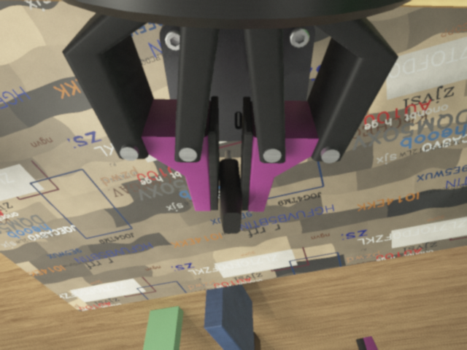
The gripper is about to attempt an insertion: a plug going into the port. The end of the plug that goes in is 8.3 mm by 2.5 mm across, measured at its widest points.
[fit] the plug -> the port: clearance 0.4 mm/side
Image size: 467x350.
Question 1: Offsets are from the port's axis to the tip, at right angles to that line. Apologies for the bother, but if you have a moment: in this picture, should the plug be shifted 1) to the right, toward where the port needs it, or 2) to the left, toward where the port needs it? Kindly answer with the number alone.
1
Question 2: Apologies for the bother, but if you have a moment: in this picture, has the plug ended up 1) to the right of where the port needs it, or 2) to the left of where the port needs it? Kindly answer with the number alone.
2
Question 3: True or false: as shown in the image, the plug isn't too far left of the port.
False
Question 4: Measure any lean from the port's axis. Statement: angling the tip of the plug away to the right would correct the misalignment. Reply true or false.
true
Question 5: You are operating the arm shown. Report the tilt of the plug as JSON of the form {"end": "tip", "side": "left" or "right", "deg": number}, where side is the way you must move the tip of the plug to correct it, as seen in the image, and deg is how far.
{"end": "tip", "side": "right", "deg": 3}
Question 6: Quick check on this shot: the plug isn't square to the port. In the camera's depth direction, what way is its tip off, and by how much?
Away from the camera, 4°
